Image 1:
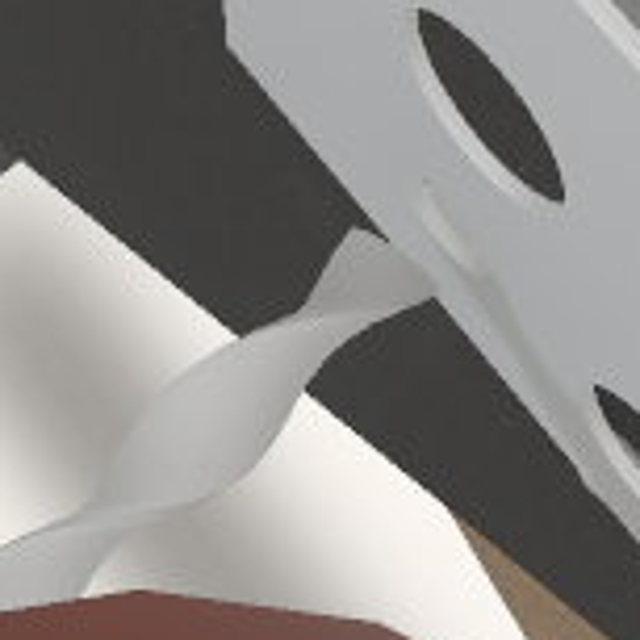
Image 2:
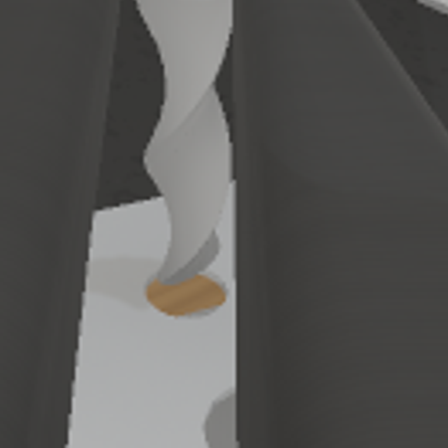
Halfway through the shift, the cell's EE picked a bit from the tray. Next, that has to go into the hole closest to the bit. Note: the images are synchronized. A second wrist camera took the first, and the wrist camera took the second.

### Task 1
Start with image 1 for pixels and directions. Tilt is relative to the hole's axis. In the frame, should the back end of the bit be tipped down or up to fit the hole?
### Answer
up
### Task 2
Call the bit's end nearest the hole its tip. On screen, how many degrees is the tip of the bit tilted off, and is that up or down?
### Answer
6°, up
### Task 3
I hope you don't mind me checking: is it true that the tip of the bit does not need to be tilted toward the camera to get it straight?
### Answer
No
